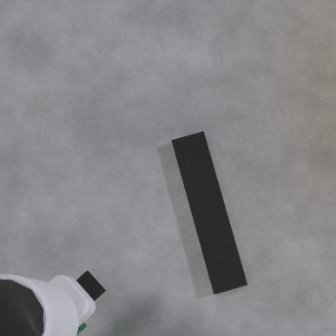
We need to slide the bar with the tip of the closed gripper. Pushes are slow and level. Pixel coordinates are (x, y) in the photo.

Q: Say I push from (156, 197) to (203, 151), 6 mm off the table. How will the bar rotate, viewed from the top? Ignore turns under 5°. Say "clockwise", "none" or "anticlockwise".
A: clockwise
